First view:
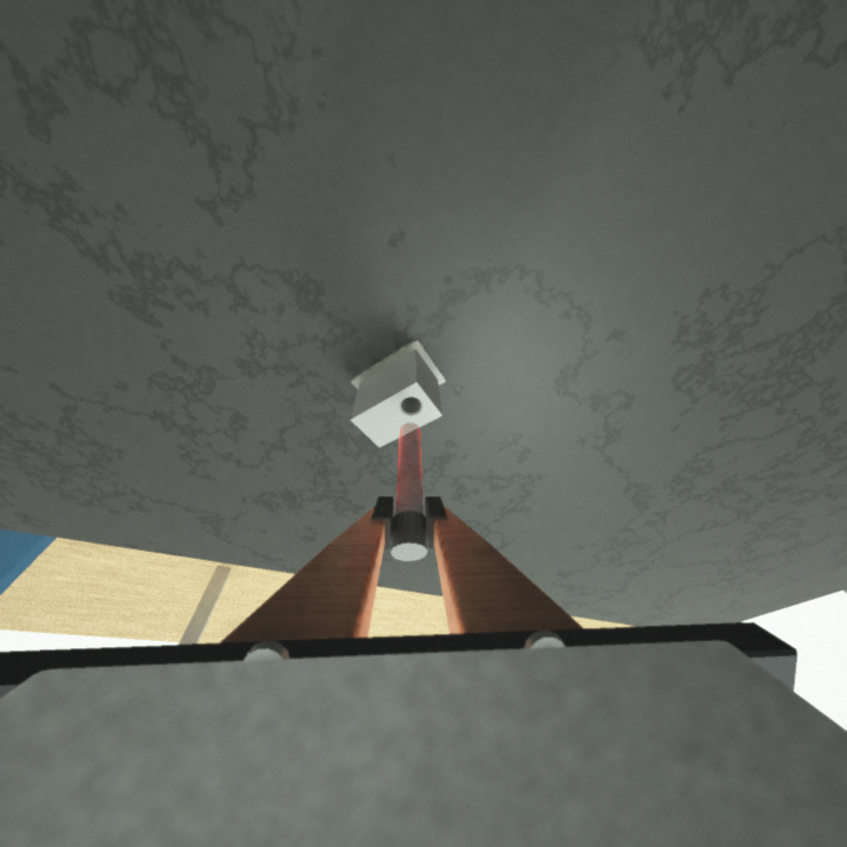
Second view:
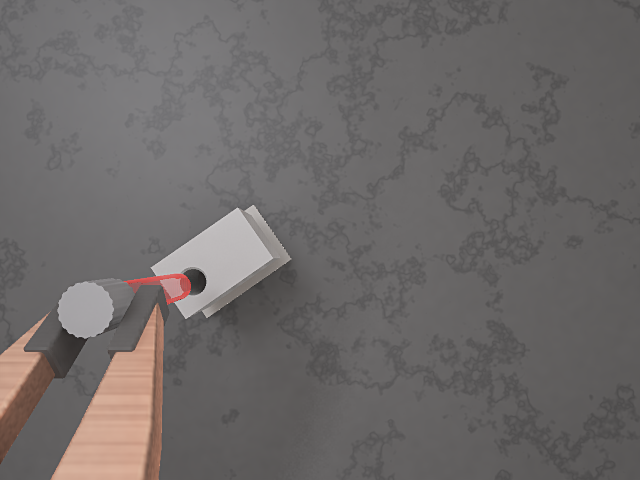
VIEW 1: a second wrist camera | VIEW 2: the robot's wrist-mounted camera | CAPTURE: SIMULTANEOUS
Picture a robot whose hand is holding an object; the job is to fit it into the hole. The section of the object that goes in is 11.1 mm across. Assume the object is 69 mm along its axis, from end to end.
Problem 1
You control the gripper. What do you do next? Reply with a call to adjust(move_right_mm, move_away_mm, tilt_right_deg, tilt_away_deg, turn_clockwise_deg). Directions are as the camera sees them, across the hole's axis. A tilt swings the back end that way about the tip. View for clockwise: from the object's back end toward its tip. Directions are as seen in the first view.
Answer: adjust(0.5, 0.1, 0, 0, 0)
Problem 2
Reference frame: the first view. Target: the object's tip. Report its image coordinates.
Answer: x=410, y=429
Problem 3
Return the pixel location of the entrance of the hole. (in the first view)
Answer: x=411, y=406
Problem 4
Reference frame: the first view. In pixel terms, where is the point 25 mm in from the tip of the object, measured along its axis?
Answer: x=409, y=463
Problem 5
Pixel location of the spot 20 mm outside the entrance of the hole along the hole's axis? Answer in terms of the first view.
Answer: x=410, y=427
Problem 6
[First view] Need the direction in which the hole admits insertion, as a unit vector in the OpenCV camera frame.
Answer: [-0.05, -0.65, 0.76]
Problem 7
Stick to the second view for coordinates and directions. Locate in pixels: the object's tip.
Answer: x=178, y=286
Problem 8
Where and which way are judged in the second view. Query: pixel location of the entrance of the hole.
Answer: x=192, y=282
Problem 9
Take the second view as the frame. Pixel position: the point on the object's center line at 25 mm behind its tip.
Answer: x=155, y=292
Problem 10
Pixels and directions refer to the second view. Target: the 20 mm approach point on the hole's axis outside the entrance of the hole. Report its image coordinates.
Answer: x=178, y=285
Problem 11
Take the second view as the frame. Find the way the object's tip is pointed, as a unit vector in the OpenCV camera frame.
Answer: [0.00, 0.04, 1.00]
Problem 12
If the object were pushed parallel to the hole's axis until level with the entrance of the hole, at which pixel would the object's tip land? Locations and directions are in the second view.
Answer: x=193, y=282
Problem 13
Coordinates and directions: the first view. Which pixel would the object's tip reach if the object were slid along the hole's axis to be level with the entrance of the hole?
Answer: x=410, y=406
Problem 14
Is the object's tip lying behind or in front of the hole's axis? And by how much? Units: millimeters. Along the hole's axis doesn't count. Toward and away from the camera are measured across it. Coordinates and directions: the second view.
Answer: 0 mm
